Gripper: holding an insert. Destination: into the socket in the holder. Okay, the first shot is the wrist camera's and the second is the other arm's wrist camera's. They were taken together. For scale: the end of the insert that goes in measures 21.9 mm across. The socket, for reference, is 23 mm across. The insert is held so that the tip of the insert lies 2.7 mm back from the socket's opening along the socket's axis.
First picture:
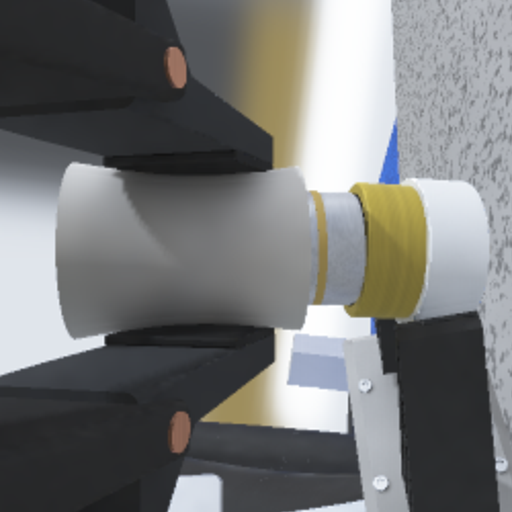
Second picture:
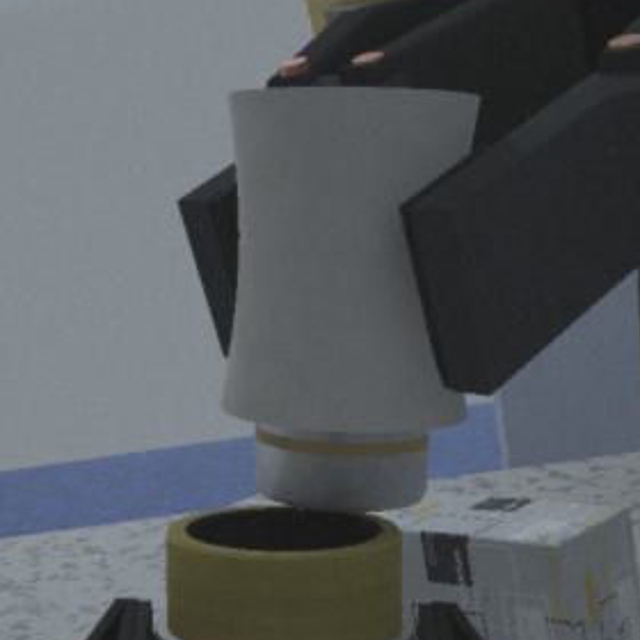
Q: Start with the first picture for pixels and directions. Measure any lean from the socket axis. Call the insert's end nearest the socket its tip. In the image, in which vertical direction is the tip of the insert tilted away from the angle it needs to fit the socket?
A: Up
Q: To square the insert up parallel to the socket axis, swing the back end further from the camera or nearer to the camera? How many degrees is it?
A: 0 degrees
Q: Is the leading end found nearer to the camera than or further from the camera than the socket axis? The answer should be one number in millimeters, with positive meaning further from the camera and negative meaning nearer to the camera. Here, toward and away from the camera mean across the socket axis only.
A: -11
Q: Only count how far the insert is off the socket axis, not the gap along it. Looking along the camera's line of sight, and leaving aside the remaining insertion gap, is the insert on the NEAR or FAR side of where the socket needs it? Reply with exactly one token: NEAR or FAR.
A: NEAR
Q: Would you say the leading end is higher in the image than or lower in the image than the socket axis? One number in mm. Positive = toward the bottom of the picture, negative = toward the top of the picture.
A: 0
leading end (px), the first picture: [351, 248]
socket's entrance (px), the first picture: [351, 249]
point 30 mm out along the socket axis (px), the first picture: [208, 243]
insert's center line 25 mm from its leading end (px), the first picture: [220, 249]
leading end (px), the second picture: [339, 492]
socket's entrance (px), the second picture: [282, 528]
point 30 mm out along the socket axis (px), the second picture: [280, 282]
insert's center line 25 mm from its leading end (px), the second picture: [346, 297]
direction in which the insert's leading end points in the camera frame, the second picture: [-0.02, 1.00, 0.08]
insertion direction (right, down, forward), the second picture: [0.01, 1.00, 0.05]
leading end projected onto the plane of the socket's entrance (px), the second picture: [340, 513]
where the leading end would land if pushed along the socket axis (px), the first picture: [365, 248]
